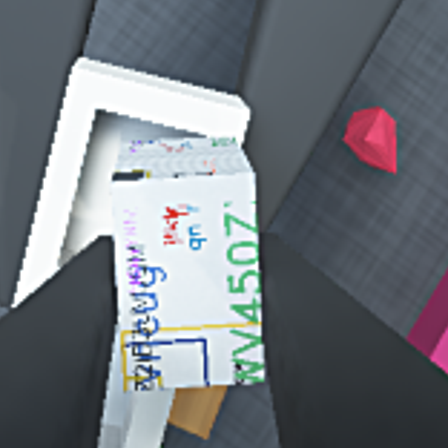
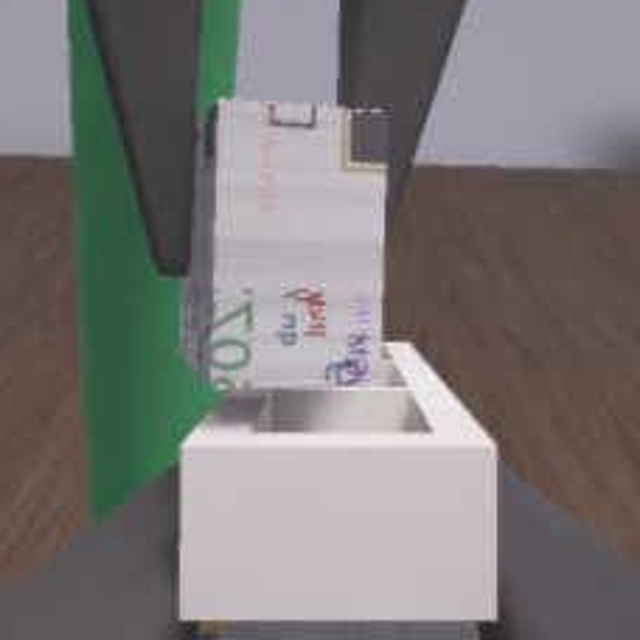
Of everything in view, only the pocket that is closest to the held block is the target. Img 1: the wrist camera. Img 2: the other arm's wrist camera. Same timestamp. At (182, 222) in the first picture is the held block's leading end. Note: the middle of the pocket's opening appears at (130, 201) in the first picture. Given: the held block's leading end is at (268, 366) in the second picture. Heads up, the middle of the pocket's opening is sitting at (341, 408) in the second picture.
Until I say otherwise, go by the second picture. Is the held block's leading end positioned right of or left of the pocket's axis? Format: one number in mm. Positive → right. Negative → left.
-8.4
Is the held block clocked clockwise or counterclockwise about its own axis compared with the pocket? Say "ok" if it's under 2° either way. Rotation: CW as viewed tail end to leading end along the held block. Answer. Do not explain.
counterclockwise
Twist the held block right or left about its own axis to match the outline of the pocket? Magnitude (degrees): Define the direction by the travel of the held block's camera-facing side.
17.6° left
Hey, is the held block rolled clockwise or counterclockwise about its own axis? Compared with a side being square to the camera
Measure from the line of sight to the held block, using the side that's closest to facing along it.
counterclockwise
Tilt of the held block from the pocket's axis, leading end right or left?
left
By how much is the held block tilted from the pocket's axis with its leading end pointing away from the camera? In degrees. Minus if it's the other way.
1.3
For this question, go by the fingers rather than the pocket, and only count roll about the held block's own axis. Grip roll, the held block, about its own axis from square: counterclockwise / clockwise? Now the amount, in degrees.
2.7° counterclockwise
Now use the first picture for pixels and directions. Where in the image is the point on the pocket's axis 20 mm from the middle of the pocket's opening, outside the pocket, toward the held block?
(128, 240)
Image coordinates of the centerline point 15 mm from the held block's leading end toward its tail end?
(185, 250)
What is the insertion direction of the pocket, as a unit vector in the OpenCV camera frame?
[-0.05, -0.10, 0.99]
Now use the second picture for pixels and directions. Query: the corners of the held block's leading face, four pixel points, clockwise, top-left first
(178, 352), (311, 350), (379, 384), (210, 389)
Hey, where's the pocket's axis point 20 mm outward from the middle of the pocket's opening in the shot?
(341, 235)
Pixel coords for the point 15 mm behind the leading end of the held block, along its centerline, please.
(272, 237)
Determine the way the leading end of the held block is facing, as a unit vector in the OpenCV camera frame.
[-0.03, 1.00, 0.00]
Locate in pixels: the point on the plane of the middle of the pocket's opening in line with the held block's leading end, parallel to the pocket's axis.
(268, 408)
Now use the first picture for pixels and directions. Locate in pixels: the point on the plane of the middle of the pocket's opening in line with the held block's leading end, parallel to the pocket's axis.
(181, 213)
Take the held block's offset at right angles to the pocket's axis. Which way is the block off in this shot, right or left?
It's off to the right.
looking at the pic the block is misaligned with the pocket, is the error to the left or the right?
to the right
